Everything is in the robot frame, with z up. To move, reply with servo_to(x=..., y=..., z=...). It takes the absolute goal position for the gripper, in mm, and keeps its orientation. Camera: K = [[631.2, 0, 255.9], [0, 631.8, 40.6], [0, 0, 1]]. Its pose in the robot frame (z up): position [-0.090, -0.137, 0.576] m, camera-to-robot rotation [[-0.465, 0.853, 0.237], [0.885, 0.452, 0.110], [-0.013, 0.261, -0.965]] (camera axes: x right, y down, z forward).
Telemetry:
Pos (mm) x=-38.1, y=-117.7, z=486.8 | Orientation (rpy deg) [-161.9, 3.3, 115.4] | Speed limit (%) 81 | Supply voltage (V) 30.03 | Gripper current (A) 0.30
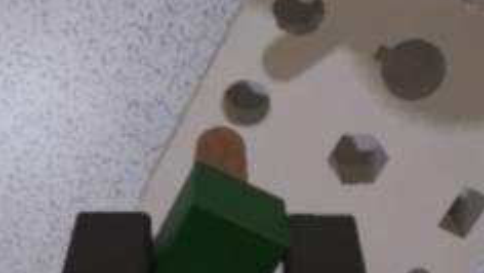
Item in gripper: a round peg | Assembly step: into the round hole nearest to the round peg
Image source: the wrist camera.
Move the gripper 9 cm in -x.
servo_to(x=-128.1, y=-117.7, z=486.8)
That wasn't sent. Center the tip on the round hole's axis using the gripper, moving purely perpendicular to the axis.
servo_to(x=-40.2, y=-113.5, z=486.8)
